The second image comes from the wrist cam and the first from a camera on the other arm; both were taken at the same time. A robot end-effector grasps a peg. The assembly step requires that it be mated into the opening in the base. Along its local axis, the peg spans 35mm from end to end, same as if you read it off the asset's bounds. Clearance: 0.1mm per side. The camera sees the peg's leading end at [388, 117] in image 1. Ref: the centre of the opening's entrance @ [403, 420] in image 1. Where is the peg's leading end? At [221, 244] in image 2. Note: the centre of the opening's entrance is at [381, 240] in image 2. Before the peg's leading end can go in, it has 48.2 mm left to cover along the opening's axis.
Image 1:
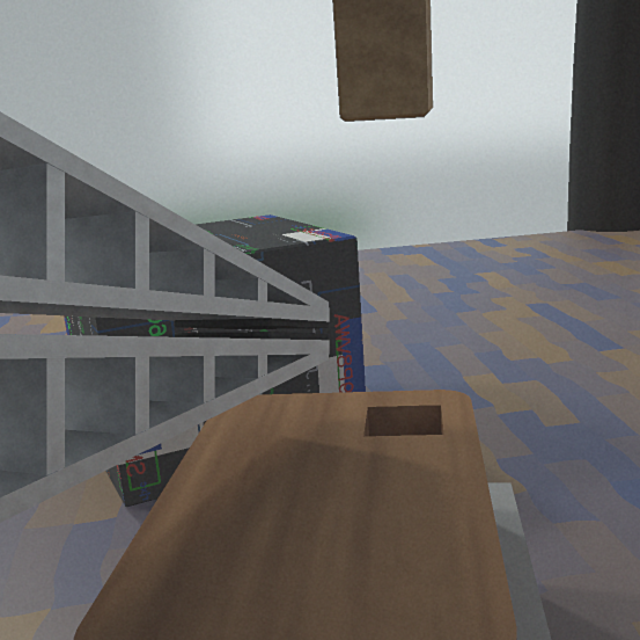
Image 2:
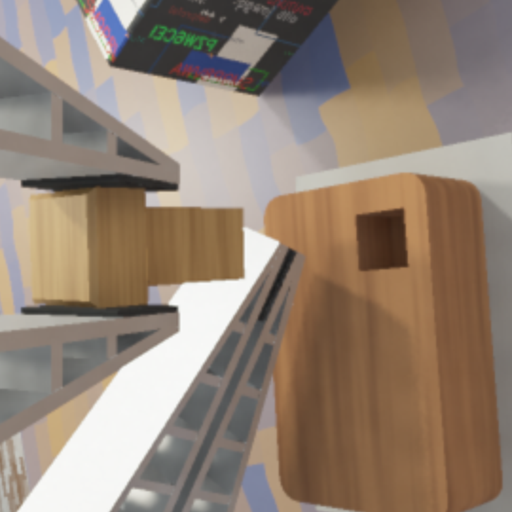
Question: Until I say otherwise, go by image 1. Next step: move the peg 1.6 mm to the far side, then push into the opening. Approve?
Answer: Not yet. Swing the peg's rear end 2.0° to the far side, pivoting on its tip. Twist it 4.6° counterclockwise, as seen from its rear end. Then make that move, and guide it straight in.
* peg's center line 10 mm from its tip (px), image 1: [385, 43]
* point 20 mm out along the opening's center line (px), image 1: [399, 302]
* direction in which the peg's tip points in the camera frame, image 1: [0.07, 0.94, 0.33]
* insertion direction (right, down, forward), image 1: [0.06, 0.95, 0.30]
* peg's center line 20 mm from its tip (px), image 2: [133, 246]
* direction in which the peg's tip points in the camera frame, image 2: [0.74, -0.04, 0.68]
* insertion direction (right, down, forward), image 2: [0.74, 0.00, 0.67]
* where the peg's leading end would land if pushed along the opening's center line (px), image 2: [380, 247]
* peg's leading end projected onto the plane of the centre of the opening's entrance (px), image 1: [401, 424]
